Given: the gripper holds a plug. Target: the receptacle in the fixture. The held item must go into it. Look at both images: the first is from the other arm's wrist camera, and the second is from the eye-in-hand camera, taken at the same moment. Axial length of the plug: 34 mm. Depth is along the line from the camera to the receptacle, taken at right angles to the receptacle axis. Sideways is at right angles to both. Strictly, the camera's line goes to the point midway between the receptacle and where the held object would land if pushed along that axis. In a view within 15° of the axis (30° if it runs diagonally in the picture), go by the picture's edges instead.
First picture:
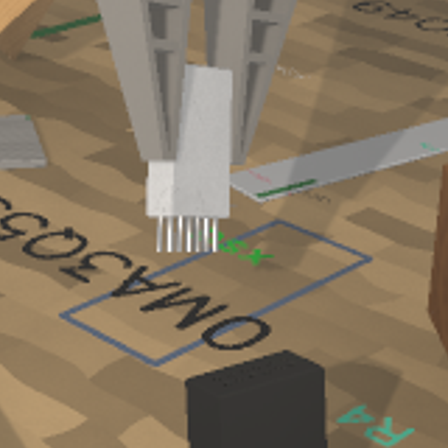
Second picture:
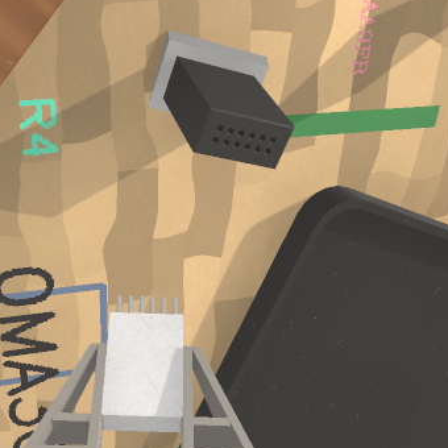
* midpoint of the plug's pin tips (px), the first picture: (187, 251)
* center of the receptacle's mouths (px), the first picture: (254, 371)
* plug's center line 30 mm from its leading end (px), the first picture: (191, 88)
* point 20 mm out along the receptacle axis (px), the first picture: (249, 251)
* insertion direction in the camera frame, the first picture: [0.05, 0.98, 0.20]
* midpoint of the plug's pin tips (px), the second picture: (147, 301)
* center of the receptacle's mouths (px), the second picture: (244, 140)
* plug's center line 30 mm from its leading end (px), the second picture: (142, 407)
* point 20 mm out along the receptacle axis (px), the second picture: (277, 188)
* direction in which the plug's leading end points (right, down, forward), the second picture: [0.03, -0.79, 0.61]
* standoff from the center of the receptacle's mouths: 8 mm
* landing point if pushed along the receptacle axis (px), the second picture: (139, 279)
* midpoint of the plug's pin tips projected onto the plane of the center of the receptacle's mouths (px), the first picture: (189, 295)
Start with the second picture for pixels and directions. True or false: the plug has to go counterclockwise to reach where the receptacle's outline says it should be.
False.
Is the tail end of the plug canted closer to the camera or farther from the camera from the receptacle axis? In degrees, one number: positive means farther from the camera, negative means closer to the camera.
0
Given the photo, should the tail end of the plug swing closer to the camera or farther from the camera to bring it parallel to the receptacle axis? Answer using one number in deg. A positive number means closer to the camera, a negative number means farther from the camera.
0
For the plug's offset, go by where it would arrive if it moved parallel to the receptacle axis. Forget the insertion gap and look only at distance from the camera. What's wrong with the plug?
Too far from the camera.
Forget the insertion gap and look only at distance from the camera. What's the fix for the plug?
Move it toward the camera.
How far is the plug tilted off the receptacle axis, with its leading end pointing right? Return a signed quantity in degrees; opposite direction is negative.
16
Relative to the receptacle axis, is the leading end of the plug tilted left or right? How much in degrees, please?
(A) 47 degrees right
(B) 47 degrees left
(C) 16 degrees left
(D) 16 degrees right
D
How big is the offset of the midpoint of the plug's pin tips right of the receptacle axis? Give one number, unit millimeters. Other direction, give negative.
-35
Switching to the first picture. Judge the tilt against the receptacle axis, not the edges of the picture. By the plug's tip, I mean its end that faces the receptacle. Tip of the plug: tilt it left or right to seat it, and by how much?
Right by 4°
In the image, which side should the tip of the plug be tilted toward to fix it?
Right
